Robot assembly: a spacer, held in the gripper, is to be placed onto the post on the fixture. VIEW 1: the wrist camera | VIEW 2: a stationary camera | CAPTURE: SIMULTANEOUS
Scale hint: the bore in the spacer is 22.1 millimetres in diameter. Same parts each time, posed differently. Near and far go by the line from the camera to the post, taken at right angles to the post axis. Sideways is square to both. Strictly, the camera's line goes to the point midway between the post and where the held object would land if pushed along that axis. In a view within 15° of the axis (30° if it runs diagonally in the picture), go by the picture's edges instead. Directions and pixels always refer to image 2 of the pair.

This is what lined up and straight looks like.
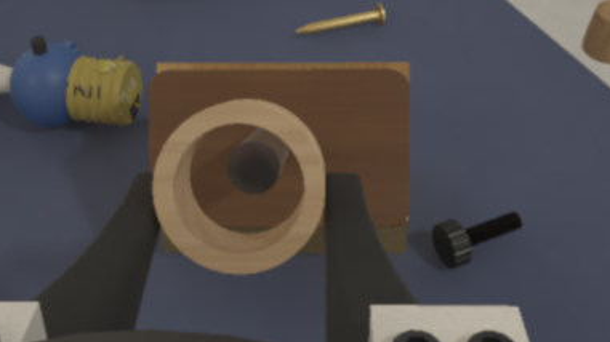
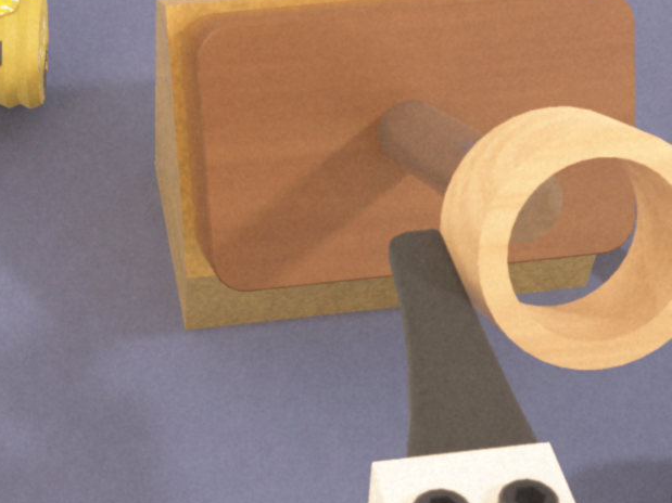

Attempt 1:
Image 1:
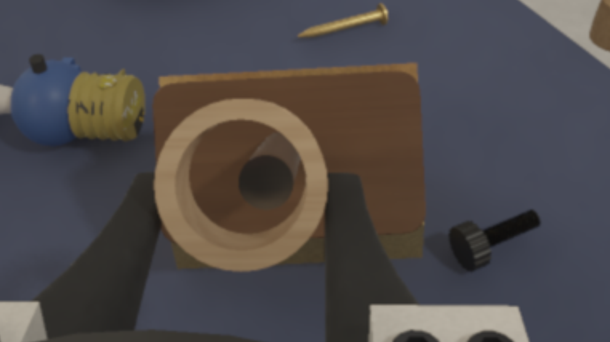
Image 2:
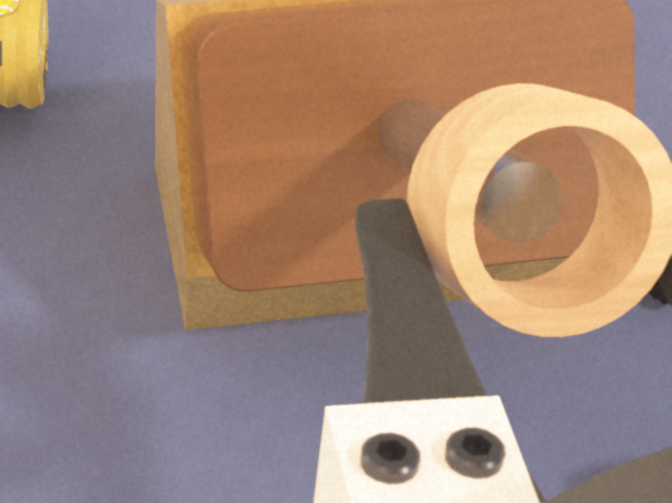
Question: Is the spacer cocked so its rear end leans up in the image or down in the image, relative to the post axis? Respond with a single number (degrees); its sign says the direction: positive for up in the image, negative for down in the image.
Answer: +2
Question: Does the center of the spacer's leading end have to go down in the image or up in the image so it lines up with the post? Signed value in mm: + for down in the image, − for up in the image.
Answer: +2
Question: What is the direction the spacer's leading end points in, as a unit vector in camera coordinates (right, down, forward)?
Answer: [-0.14, -0.22, 0.97]

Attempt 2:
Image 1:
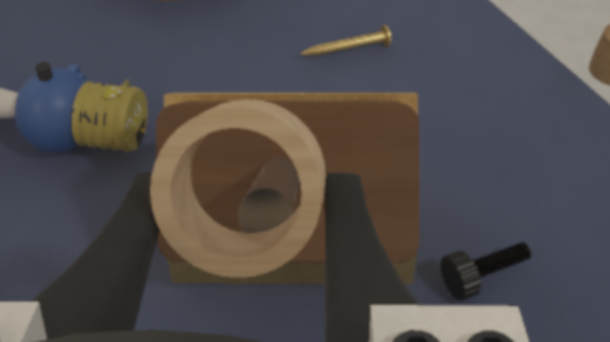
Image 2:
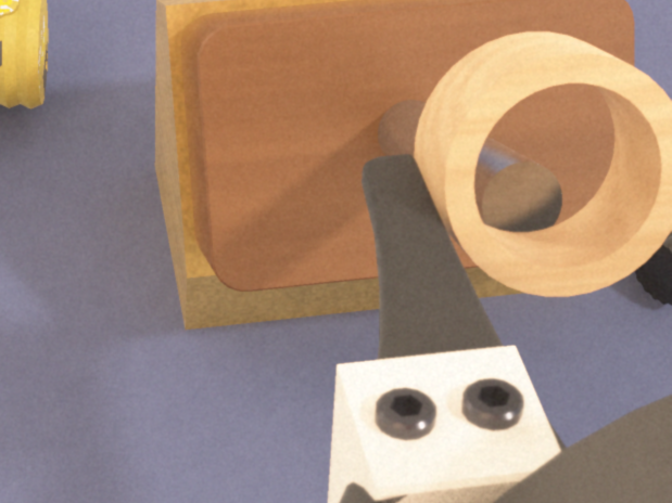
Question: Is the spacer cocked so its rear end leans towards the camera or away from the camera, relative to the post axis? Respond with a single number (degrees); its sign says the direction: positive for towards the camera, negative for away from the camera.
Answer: +1
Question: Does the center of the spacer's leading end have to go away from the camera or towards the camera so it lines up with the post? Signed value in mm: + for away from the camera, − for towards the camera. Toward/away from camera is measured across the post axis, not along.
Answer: +7
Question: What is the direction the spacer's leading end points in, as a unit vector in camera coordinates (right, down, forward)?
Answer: [-0.07, -0.31, 0.95]

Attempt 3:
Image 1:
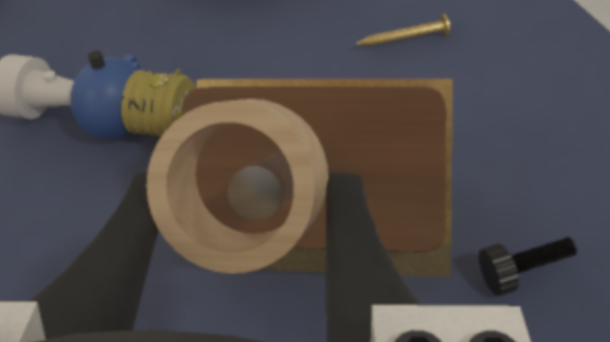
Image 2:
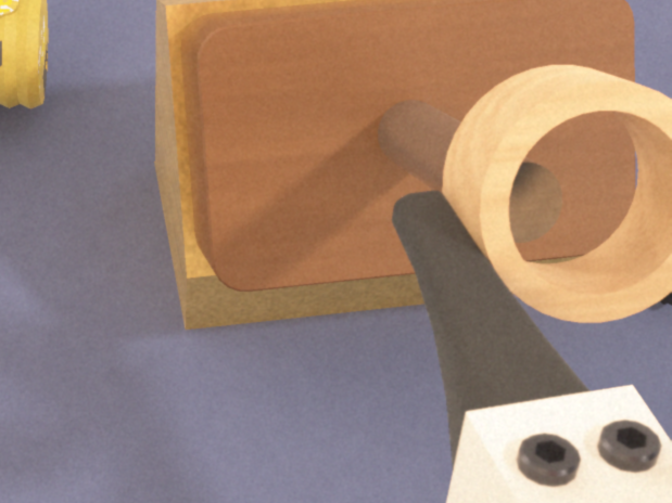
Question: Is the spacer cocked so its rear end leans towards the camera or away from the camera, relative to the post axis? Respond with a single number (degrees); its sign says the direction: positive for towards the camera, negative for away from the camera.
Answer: 0
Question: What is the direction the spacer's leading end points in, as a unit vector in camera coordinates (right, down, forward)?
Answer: [-0.11, -0.26, 0.96]

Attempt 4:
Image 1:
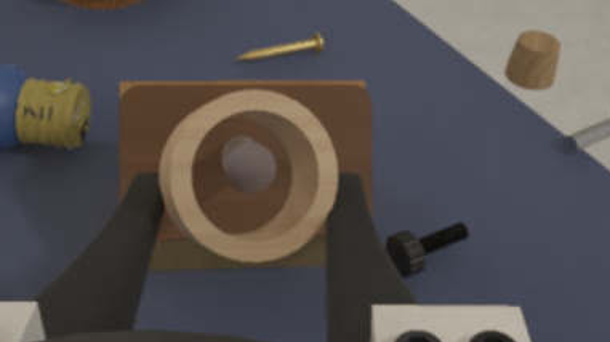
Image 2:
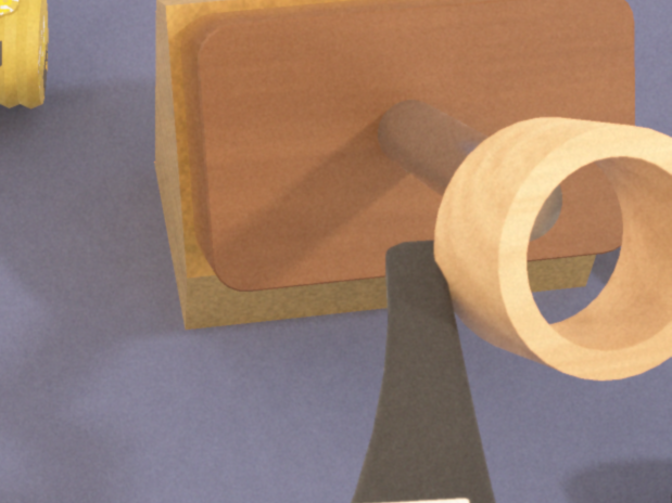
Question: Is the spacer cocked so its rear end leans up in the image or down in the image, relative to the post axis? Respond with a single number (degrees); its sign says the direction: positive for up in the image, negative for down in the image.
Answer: +5
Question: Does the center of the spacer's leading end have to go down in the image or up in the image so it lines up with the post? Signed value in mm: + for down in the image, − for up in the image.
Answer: 0
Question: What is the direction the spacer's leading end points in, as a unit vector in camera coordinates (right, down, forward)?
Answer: [-0.28, -0.17, 0.95]

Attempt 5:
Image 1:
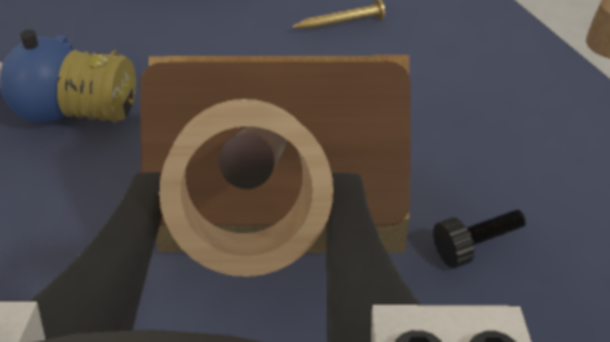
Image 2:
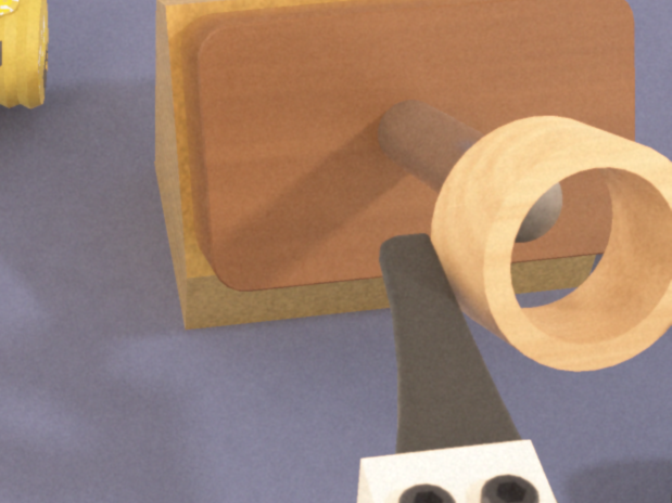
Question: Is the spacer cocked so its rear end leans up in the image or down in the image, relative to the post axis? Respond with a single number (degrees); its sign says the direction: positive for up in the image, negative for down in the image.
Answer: -1
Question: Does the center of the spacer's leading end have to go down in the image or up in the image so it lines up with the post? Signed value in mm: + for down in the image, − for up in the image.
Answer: -2
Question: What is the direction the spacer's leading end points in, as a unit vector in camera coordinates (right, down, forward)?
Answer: [-0.23, -0.28, 0.93]
